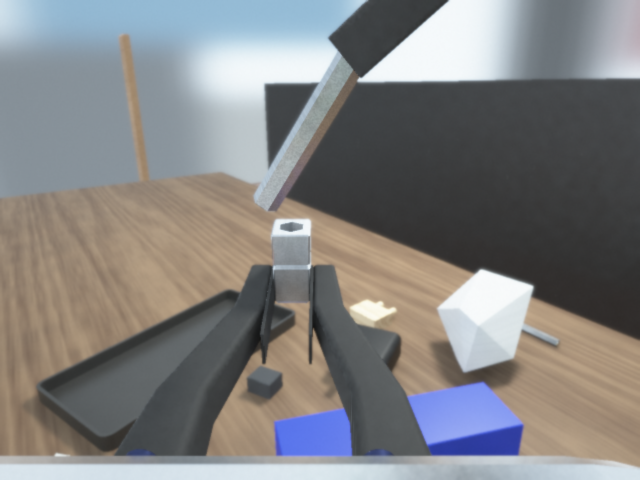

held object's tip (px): [264, 204]
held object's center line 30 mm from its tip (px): [324, 104]
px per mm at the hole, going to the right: 3.3
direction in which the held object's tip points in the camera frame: [-0.52, 0.75, 0.41]
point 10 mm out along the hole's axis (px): [290, 195]
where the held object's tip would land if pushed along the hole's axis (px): [266, 247]
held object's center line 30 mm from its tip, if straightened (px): [257, 83]
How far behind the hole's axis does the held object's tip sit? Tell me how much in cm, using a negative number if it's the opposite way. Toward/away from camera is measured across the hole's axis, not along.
-1.37
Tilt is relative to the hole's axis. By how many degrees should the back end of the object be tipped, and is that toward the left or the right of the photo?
31°, toward the left.
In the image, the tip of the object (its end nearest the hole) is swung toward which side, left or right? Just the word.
left
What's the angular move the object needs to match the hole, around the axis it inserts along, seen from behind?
18 degrees clockwise
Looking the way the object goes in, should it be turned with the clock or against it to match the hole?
With it
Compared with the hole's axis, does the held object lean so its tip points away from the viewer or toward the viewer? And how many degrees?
away, 8°
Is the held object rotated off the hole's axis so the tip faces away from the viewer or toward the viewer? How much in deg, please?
away, 8°
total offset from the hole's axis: 1.55 cm
